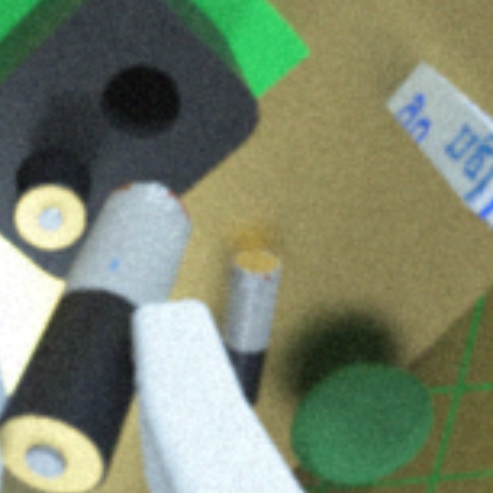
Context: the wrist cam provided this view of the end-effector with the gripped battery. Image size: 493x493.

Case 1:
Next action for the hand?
Tilt the gripped battery's rear end 17° right and 4° towards the camera, pivoting on its tip. Shift the gripped battery 1.8 mm right and 4.2 mm towards the camera. Then push it straight in.
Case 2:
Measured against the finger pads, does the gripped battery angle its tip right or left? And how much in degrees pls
17° right
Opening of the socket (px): [141, 102]
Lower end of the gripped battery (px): [147, 220]
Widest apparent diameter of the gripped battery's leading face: 91 px
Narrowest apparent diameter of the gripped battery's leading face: 73 px
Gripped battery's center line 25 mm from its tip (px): [105, 321]
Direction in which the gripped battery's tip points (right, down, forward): [0.25, -0.57, 0.78]
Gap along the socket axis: 41.1 mm
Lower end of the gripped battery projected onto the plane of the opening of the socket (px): [135, 123]
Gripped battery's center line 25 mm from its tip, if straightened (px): [158, 309]
